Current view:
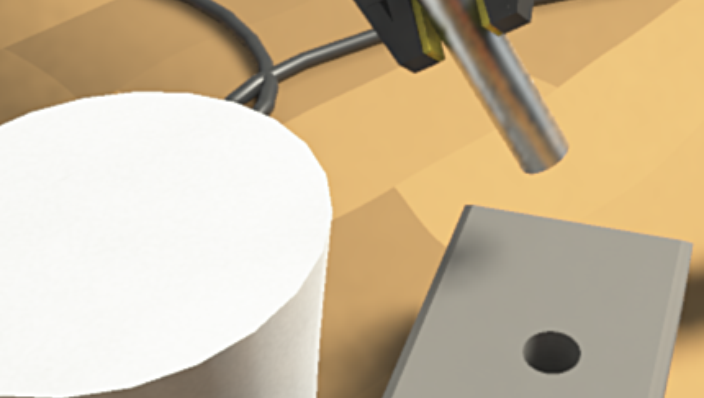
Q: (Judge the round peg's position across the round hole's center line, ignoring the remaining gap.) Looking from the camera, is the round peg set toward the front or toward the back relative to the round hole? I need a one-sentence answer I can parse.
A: It is set toward the back.
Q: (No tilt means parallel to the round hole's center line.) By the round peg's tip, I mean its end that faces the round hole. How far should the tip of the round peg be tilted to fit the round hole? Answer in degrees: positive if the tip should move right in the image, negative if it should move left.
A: -29°
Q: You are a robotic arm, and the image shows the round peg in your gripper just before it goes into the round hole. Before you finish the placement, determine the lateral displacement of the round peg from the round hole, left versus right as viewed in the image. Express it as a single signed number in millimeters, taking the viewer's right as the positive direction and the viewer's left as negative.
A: -3 mm
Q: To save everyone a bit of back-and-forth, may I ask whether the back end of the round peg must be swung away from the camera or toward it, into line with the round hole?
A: Toward
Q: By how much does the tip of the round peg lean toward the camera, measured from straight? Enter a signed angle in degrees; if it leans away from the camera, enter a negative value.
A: 3°
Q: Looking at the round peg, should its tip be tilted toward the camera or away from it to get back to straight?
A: away
